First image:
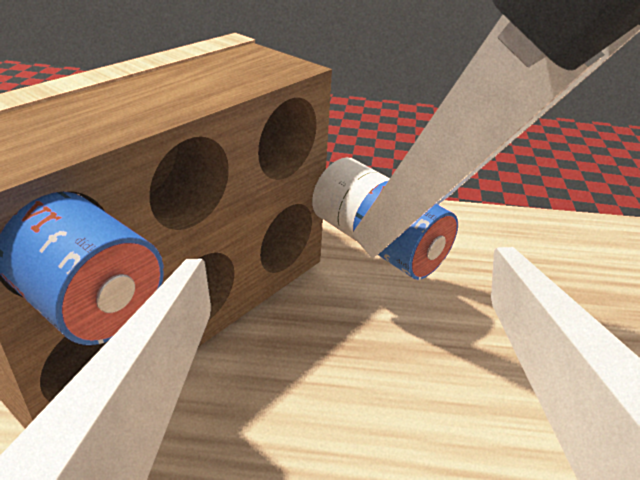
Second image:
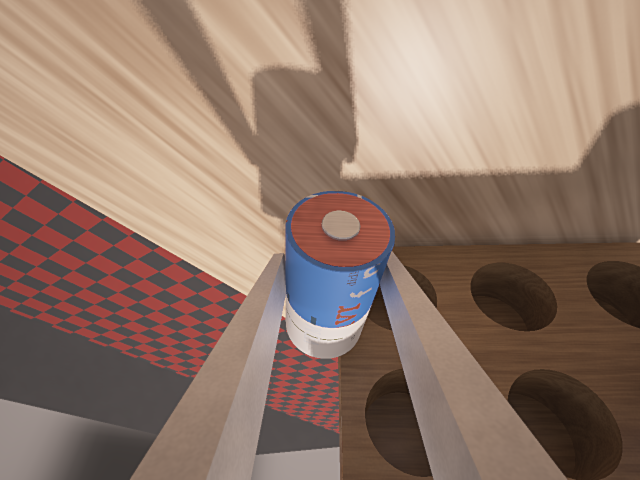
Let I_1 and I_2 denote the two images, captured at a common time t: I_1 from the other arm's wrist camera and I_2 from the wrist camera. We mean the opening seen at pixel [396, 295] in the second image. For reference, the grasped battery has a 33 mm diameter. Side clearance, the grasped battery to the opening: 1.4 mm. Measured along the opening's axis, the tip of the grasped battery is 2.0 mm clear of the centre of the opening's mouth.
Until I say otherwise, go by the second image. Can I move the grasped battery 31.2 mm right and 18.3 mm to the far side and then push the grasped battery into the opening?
No. Swing the grasped battery's back end 7° left, pivoting on its tip. Then make that move, and slide it straight in.
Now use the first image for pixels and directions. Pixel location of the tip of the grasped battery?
[336, 188]
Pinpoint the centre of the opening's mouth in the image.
[287, 238]
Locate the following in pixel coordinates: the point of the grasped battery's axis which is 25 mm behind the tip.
[373, 210]
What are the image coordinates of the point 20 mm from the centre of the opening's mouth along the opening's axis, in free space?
[319, 257]
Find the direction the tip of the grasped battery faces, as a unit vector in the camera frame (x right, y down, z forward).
[-0.67, -0.46, 0.58]
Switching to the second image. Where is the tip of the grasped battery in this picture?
[323, 321]
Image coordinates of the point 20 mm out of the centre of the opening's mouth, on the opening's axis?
[402, 270]
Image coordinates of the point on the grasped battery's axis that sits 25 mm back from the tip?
[329, 290]
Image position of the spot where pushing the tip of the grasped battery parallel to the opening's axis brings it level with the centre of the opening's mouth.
[323, 323]
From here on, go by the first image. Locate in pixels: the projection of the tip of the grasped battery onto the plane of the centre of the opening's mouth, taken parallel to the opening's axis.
[333, 187]
